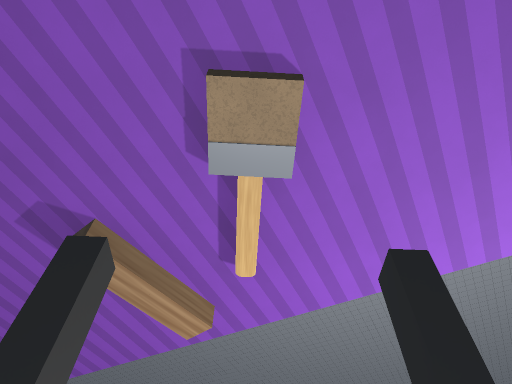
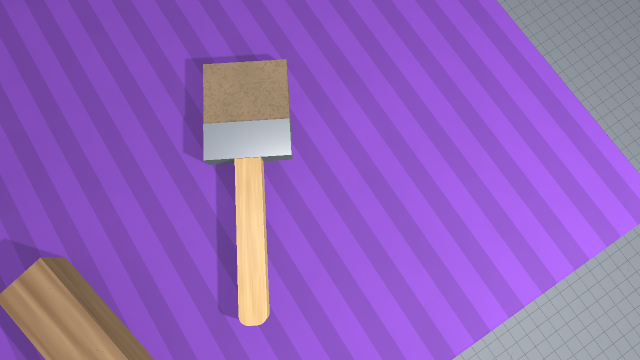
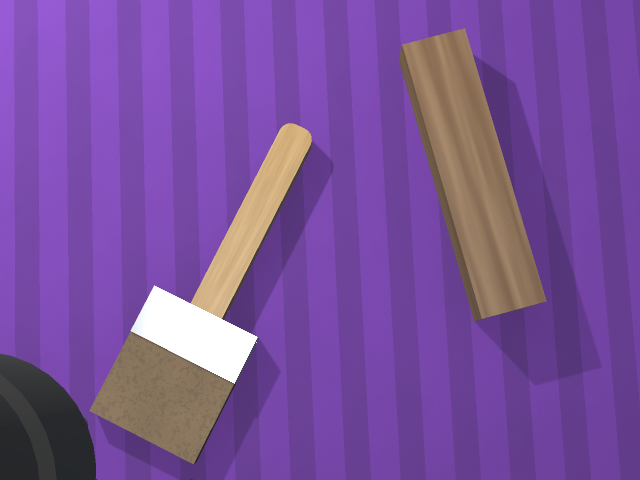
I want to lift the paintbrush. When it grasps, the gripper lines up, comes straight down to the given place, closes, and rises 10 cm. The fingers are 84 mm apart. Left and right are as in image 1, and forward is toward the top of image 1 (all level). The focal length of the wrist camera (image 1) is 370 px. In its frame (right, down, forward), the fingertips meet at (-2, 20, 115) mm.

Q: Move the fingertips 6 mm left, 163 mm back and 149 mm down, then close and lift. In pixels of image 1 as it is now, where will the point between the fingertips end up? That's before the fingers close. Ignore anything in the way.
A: (248, 263)

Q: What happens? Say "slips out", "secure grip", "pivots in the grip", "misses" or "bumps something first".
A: secure grip

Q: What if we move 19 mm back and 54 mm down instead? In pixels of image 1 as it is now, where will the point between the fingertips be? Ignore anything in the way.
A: (252, 198)

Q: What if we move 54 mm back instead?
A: (249, 352)

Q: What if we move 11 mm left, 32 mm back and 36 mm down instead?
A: (226, 248)

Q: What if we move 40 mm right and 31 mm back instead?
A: (361, 319)

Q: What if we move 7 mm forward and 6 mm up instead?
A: (247, 256)

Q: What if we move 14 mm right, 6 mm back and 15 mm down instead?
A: (288, 238)
